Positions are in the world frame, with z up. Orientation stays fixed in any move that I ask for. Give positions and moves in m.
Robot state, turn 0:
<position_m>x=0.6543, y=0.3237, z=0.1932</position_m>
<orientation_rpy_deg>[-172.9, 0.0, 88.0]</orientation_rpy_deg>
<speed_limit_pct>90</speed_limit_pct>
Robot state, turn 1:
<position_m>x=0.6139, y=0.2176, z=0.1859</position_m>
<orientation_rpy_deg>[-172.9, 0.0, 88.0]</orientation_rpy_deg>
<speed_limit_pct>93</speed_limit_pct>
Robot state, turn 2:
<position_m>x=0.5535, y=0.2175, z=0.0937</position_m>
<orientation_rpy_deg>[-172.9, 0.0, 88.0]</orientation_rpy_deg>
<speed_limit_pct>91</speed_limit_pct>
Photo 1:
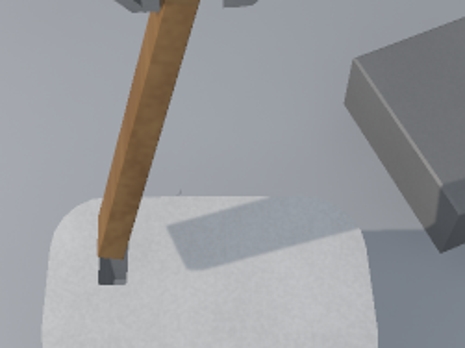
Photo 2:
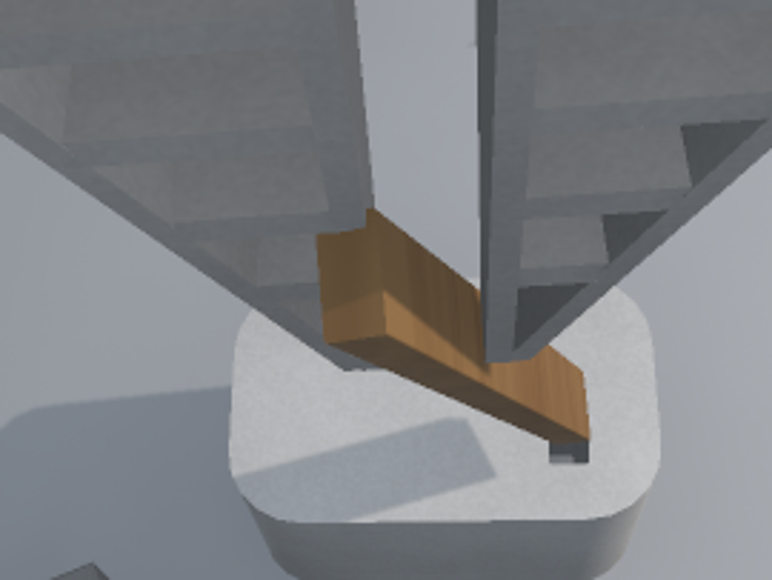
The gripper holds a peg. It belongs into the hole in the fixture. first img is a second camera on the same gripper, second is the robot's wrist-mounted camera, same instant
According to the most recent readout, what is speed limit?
91%
